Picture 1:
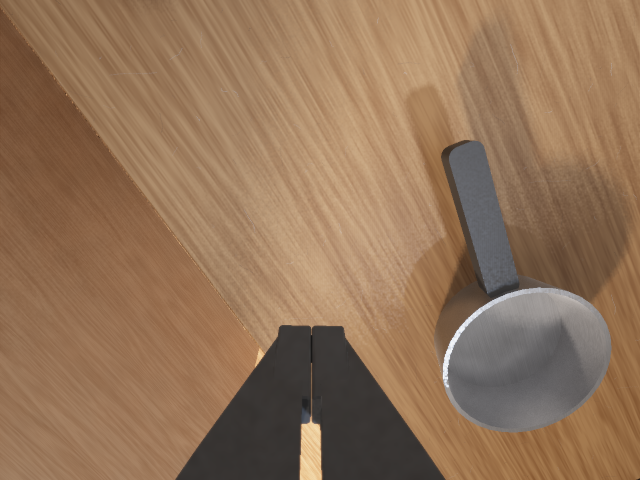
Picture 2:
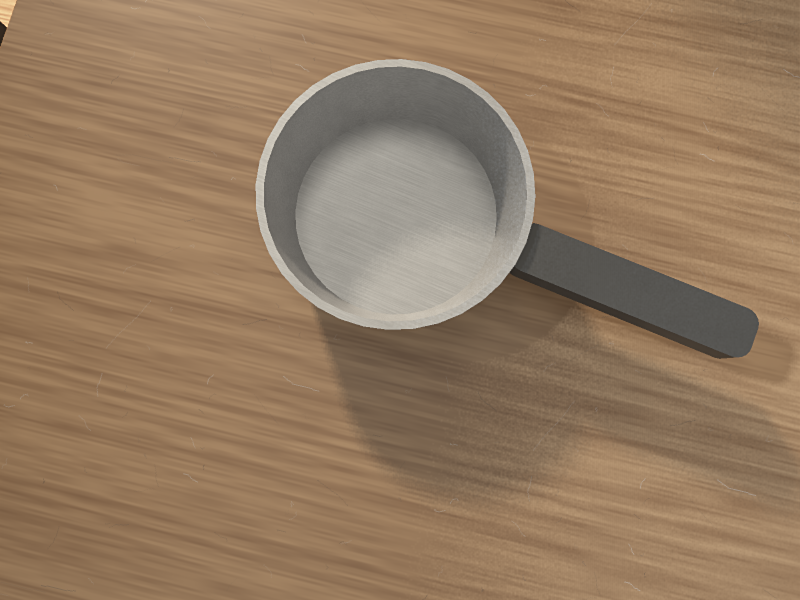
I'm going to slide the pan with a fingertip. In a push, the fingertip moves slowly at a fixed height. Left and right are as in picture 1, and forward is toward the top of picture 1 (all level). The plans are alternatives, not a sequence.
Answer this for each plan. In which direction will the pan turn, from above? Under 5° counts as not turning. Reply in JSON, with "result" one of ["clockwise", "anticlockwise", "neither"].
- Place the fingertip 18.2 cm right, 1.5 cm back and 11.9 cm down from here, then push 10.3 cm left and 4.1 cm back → {"result": "anticlockwise"}
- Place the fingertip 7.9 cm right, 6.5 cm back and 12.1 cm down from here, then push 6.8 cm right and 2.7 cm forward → {"result": "clockwise"}
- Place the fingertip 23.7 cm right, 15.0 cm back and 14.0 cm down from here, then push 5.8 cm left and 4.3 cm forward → {"result": "neither"}
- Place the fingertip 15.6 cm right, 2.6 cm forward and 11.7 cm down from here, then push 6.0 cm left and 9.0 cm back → {"result": "anticlockwise"}
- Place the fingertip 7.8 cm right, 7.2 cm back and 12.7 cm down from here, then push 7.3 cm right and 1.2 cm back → {"result": "neither"}
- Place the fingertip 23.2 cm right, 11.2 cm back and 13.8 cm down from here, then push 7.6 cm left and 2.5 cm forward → {"result": "neither"}
